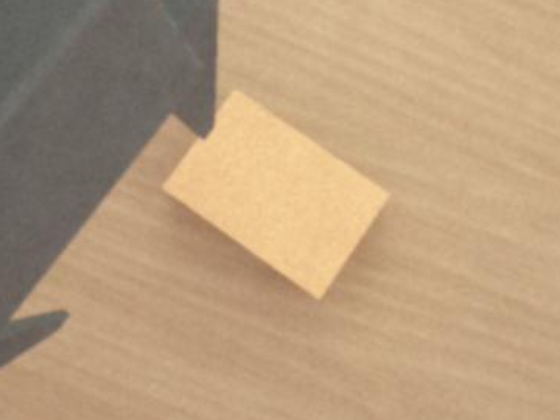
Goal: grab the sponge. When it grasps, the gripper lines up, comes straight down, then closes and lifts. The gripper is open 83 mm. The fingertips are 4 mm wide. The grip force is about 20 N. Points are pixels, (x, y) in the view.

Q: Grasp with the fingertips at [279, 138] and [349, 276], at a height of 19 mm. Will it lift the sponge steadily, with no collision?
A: No
